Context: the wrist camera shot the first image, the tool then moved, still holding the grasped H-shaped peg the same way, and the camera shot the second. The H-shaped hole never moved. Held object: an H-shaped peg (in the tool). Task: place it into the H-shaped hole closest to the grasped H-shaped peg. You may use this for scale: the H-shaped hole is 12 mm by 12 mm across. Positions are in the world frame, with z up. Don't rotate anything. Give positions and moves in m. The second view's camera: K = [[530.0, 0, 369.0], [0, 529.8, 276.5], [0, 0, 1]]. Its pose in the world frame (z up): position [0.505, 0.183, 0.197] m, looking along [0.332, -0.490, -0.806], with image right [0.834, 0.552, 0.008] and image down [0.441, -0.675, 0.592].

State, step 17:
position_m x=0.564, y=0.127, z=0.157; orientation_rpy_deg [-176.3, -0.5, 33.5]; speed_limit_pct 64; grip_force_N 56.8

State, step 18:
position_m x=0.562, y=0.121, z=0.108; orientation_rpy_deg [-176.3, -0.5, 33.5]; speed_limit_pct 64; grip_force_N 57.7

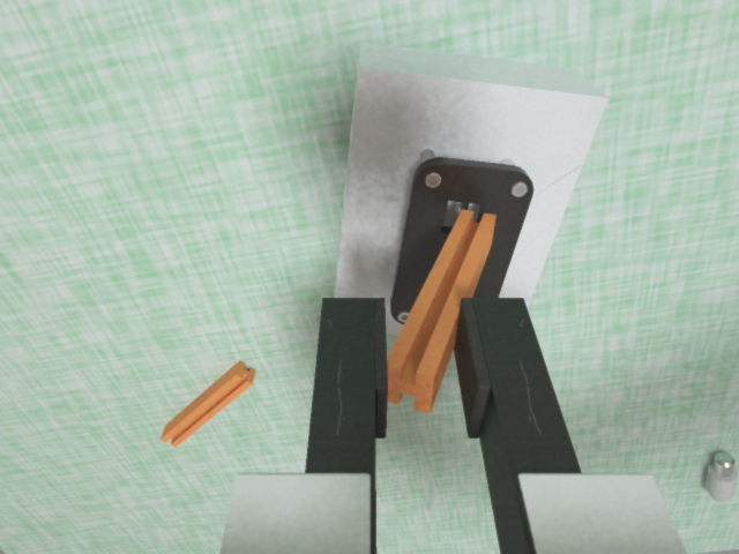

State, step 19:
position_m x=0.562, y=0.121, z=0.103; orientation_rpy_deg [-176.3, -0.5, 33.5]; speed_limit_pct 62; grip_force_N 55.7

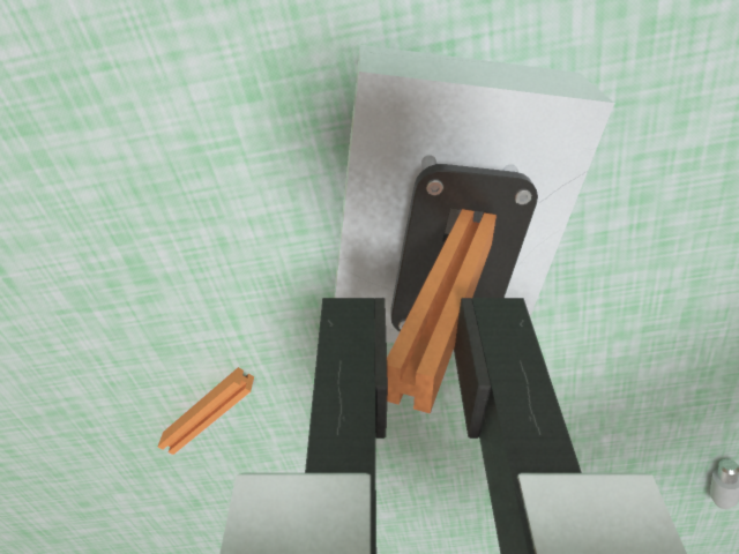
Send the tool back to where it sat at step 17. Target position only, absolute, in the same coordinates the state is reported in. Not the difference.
x=0.564, y=0.127, z=0.157
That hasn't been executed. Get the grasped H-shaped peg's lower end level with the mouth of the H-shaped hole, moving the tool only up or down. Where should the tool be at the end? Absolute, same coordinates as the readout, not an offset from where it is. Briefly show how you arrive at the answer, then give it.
Now at x=0.562, y=0.121, z=0.103
Move by x=0.000, y=0.000, z=-0.002
x: 0.562 + 0.000 = 0.562
y: 0.121 + 0.000 = 0.121
z: 0.103 - 0.002 = 0.101
Answer: x=0.562, y=0.121, z=0.101
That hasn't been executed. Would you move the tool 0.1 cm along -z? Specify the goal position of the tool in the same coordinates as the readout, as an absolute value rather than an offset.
x=0.562, y=0.121, z=0.102
